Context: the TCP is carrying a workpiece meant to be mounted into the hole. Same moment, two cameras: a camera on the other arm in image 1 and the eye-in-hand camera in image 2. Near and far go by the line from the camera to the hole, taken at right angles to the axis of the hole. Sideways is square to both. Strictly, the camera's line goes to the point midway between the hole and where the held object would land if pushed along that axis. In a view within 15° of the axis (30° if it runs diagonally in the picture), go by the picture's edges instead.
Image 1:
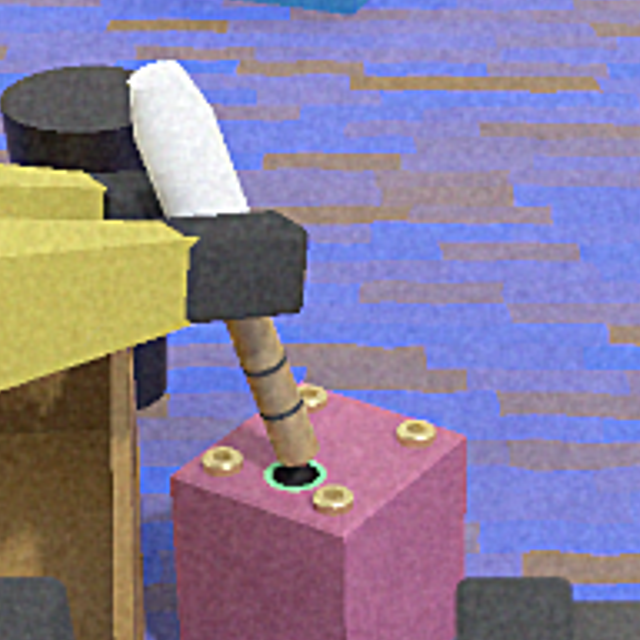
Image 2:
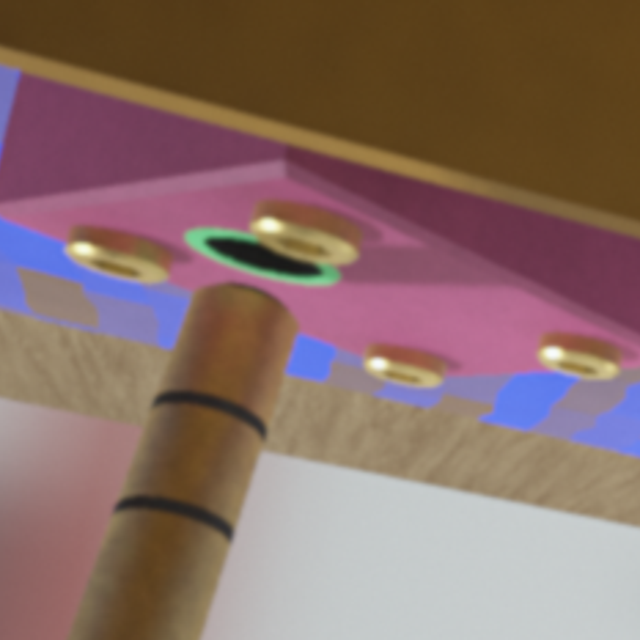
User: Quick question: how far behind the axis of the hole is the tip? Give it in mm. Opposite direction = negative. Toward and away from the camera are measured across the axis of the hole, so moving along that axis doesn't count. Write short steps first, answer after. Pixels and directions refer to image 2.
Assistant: Image 2: tip at (250, 302), hole at (264, 257)
Image 1: tip at (300, 457), hole at (295, 474)
Let g be the gap along the axis, d the offset away from image 2's camera, and s the offset to the right in image 2
s ≈ -0.2 mm
In image 2 it looks 3.2 mm out along the axis: 0.96 g + 0.27 d = 3.2
In image 1 it looks 0.8 mm across the axis (right is positive): 1.0 d + 0.09 s = 0.8
Solving: g = 3.1 mm, d = 0.8 mm
Answer: 0.8

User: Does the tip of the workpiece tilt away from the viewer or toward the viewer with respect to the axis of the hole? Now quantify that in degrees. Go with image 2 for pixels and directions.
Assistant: away, 16 deg
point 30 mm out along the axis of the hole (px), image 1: (289, 288)
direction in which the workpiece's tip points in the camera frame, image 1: [0.24, 0.76, 0.61]
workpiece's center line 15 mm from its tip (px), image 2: (183, 498)
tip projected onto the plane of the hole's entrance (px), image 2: (259, 259)
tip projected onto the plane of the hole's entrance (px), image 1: (300, 475)

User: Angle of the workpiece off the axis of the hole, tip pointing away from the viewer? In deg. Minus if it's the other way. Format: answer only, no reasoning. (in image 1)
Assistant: 3

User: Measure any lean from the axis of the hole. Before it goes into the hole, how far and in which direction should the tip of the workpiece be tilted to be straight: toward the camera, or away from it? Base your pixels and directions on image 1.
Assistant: 3° toward the camera
